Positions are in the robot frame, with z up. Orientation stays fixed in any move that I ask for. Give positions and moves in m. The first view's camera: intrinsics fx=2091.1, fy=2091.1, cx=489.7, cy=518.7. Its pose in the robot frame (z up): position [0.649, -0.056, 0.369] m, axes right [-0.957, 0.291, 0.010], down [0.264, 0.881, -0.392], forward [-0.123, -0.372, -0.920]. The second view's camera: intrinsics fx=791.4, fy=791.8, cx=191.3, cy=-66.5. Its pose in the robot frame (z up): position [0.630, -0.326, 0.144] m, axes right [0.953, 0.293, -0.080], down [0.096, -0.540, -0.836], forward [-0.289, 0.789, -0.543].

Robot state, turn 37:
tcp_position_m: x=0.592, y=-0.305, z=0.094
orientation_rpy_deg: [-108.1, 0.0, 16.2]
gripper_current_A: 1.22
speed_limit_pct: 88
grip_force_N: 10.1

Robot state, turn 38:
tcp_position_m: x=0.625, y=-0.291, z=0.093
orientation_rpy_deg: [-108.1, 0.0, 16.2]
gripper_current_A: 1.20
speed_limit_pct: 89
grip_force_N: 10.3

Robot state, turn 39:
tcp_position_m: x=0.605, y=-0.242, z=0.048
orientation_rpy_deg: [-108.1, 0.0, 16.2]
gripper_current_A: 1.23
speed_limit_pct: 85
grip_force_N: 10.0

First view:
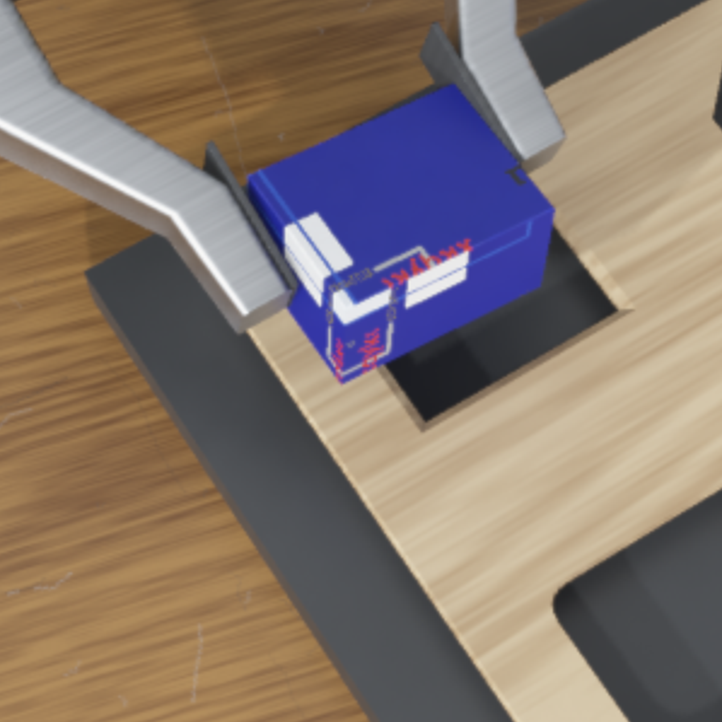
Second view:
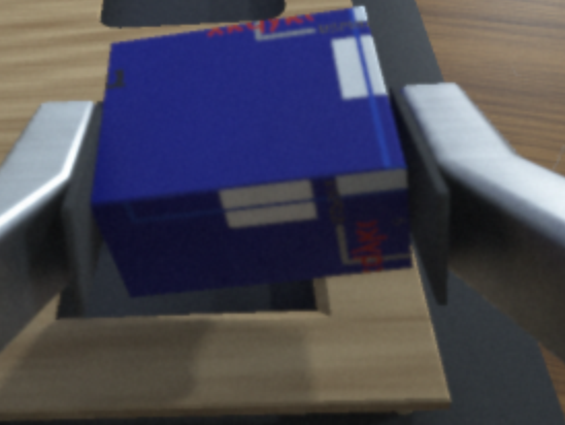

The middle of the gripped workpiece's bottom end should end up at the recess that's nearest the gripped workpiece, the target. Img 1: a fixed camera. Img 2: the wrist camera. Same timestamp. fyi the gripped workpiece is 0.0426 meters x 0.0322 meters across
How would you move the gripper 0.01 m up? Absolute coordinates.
x=0.605, y=-0.242, z=0.058
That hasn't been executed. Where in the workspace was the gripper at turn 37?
x=0.592, y=-0.305, z=0.094
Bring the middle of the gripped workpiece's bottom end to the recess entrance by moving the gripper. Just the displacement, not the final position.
x=-0.015, y=0.001, z=-0.014
